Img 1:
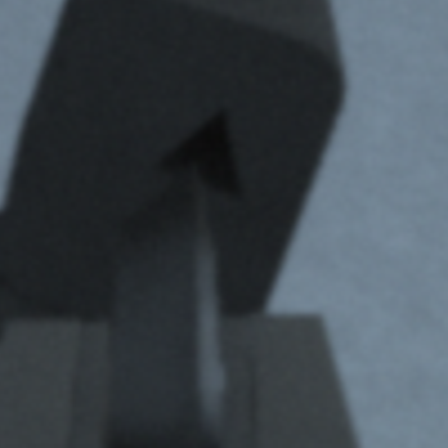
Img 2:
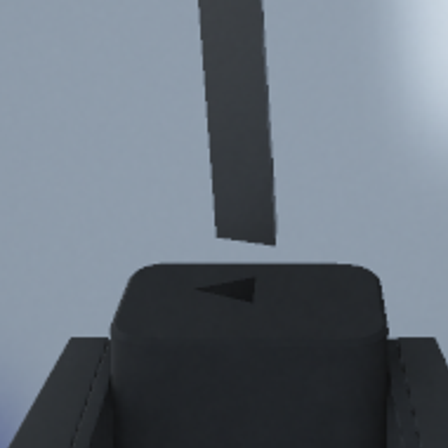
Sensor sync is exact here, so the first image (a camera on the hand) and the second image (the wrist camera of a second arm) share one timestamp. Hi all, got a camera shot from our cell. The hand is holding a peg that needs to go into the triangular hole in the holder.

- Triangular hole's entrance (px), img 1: [205, 158]
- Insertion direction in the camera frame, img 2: [0.00, 0.98, 0.21]
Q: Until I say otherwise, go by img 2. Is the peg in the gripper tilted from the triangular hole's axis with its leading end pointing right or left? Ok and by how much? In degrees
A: Right, 3.4°
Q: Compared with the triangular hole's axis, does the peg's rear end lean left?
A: Yes
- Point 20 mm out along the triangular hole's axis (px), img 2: [232, 147]
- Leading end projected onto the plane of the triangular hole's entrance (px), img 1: [177, 181]
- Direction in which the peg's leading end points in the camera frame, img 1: [-0.02, -0.16, 0.99]
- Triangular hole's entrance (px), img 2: [233, 289]
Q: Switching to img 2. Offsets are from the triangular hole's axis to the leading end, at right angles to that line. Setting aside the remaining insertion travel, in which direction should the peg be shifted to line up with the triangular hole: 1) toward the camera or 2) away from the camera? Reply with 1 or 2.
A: 2
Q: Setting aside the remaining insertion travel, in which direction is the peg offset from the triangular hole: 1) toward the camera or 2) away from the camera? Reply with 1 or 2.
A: 1
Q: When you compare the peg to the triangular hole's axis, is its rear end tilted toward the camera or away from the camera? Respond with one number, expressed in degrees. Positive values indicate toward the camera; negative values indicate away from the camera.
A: 0.6
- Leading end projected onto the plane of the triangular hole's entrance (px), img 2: [256, 294]
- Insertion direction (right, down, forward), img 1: [-0.01, -0.22, 0.98]
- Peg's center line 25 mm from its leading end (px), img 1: [176, 303]
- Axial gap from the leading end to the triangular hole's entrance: 8.3 mm
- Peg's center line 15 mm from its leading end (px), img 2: [248, 126]
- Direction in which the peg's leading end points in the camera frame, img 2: [0.06, 0.97, 0.22]
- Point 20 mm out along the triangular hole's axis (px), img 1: [206, 234]
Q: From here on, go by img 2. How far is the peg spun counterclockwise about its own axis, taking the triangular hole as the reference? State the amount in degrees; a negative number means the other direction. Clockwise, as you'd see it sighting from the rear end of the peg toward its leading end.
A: 0.3
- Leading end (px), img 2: [256, 235]
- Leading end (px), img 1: [177, 212]
